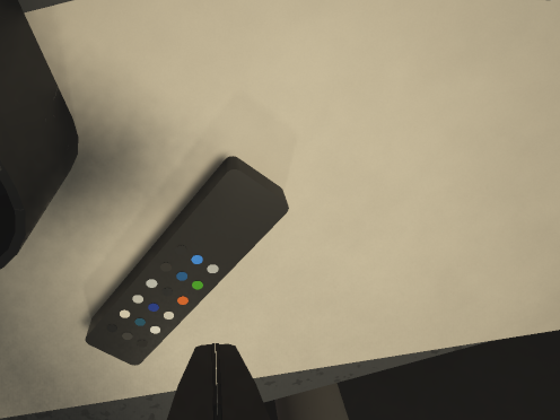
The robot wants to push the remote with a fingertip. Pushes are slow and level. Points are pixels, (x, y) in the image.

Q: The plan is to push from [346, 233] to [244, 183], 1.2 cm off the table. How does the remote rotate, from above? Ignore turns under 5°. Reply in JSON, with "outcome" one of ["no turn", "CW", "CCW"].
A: {"outcome": "CCW"}
